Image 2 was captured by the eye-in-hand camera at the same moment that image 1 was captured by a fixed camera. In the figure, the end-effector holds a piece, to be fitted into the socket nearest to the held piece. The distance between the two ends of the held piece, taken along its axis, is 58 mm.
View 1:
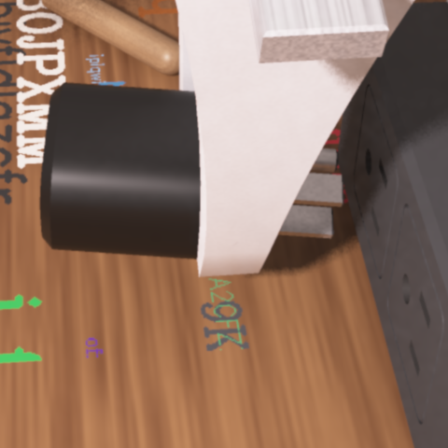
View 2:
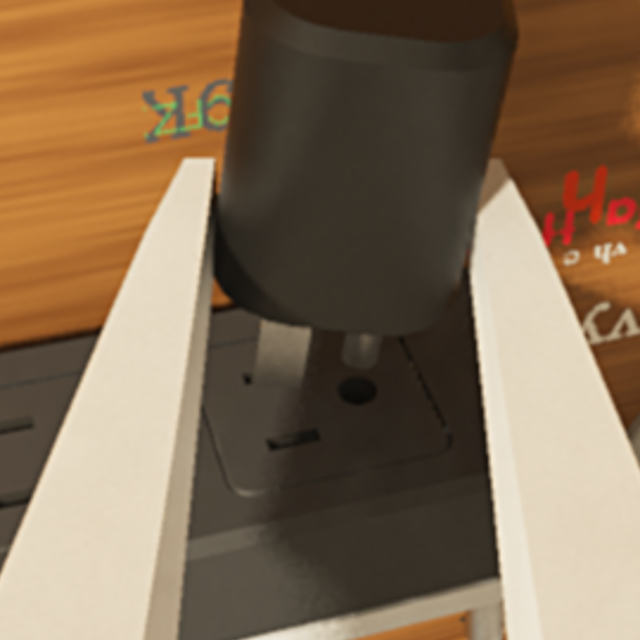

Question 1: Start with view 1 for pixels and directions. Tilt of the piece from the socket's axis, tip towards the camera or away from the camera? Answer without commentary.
towards
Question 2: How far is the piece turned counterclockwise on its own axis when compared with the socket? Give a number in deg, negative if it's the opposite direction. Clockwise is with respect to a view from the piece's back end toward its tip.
-18
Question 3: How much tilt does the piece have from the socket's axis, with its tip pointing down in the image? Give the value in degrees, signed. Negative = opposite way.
+6
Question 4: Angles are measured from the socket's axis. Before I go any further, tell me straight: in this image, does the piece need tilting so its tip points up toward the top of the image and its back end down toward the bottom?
Yes
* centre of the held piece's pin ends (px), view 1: [337, 185]
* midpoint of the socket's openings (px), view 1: [374, 180]
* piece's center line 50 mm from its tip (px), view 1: [89, 168]
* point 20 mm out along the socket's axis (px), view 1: [275, 184]
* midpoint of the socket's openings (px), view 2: [316, 398]
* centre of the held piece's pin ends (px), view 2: [315, 354]
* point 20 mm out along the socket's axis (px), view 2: [319, 287]
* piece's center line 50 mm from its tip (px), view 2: [372, 43]
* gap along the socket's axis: 7.3 mm
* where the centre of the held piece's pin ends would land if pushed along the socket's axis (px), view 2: [314, 394]
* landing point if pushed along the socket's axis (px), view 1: [373, 184]
